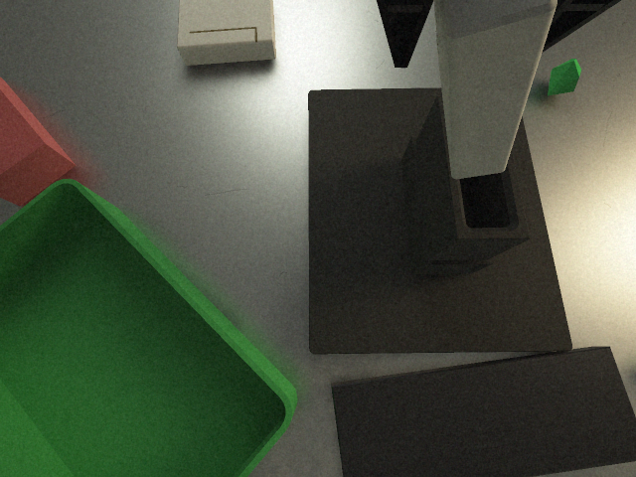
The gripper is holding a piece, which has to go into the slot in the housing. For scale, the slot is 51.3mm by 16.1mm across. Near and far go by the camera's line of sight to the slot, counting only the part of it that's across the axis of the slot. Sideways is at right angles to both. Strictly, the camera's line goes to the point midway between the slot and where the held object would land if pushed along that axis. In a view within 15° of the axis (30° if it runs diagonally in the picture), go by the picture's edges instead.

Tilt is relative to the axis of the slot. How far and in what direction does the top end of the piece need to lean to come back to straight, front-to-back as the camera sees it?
15° away from the camera
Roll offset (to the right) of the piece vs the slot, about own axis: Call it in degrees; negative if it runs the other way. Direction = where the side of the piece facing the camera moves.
-1
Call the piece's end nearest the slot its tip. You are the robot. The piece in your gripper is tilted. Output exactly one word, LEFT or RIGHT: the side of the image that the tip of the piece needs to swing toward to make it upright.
LEFT
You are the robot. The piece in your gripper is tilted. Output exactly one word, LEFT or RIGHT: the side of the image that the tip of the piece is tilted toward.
RIGHT
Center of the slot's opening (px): (480, 162)
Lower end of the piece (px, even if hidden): (468, 106)
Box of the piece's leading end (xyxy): [439, 39, 502, 178]
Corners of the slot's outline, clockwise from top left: (451, 105), (491, 104), (514, 225), (469, 226)
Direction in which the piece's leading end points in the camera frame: [0.37, 0.23, 0.90]
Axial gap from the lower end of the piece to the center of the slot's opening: 20.3 mm
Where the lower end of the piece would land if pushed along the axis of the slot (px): (446, 141)
